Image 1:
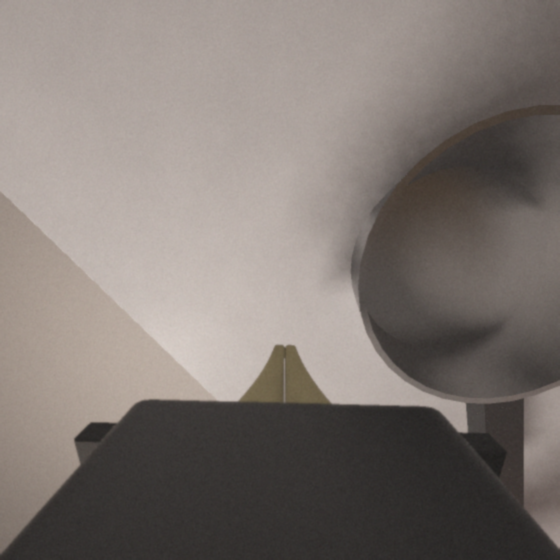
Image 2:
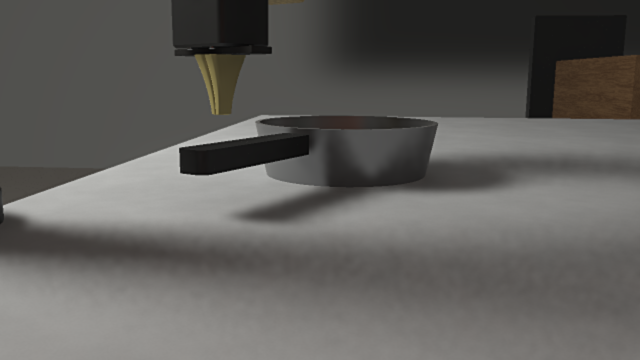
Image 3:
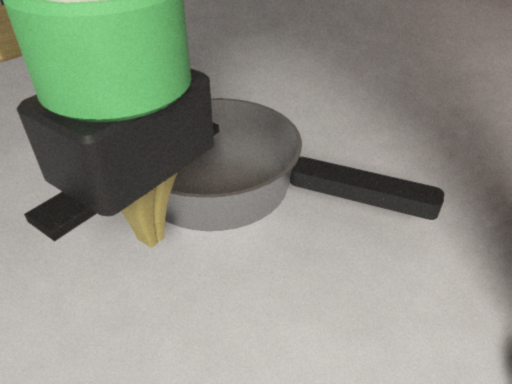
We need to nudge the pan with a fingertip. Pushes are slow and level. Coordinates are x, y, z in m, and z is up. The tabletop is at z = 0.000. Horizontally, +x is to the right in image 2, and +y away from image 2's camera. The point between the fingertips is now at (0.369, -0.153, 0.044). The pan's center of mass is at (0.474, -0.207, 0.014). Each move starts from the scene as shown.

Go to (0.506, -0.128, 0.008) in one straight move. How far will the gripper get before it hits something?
About 0.054 m

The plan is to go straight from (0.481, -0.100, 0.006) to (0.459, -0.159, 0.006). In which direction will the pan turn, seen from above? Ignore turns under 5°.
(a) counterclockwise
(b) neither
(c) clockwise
a

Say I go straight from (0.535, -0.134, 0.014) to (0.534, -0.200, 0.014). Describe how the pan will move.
It slides, and turns clockwise by about 30° (seen from above).

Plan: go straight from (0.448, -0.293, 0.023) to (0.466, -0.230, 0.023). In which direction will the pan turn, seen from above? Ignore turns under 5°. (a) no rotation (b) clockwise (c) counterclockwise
a

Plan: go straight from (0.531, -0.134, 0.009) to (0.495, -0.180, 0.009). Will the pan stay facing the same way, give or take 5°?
Yes

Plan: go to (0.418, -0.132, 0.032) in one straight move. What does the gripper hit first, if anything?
Nothing

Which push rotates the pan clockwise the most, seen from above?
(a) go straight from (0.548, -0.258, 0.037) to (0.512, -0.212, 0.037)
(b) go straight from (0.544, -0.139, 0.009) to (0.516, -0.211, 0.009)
(b)

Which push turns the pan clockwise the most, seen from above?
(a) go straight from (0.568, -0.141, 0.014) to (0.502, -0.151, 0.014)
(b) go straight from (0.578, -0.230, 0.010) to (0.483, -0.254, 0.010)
(b)
